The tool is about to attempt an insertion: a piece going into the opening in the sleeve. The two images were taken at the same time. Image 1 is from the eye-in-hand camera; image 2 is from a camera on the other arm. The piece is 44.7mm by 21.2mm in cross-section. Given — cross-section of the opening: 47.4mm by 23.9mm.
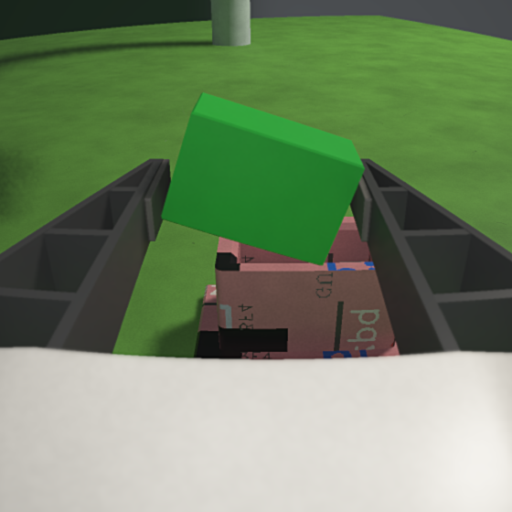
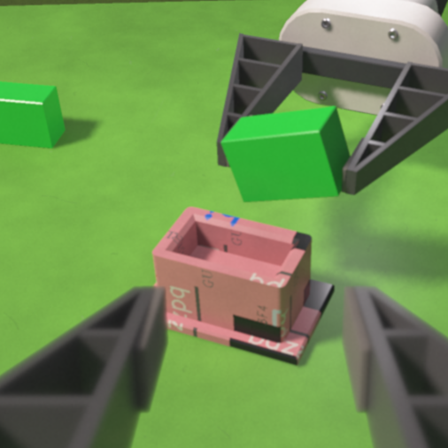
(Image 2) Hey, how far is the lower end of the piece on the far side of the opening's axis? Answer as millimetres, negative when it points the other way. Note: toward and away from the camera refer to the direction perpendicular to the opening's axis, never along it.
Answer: 15
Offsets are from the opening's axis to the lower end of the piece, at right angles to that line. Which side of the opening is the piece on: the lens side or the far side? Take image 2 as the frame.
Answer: the far side
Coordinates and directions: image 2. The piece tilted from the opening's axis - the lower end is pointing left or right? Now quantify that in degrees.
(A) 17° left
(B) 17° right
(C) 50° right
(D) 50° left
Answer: B
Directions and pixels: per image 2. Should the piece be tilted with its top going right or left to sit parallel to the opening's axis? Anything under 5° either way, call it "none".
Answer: Right
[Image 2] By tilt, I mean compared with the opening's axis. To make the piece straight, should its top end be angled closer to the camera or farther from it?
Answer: It should be angled closer to the camera.
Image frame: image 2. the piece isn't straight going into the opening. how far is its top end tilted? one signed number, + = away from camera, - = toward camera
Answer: +7°
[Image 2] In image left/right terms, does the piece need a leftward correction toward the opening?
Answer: Yes
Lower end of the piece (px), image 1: (244, 226)
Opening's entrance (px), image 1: (308, 241)
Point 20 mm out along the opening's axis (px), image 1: (310, 187)
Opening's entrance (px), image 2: (232, 244)
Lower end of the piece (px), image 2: (298, 186)
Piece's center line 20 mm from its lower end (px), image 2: (285, 145)
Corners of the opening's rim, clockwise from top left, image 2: (195, 217), (294, 240), (274, 274), (171, 248)
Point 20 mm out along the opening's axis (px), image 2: (231, 207)
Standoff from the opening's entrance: 19 mm
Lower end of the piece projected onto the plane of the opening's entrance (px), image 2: (297, 222)
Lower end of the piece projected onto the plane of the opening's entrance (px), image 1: (245, 282)
